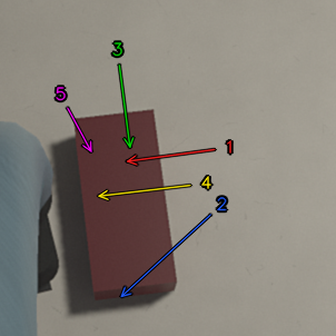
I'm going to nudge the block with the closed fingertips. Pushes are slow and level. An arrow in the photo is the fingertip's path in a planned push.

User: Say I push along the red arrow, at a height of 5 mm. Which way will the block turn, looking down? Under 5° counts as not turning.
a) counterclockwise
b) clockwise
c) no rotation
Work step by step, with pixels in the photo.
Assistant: The push goes from (214, 149) to (127, 161).
In the photo, it goes mostly left.
The center of mass is at (124, 205). Projected to the push's height, it's at (124, 210).
The push's line passes above the center of mass.
Pushing left, above the center of mass, turns it counterclockwise.
Answer: a
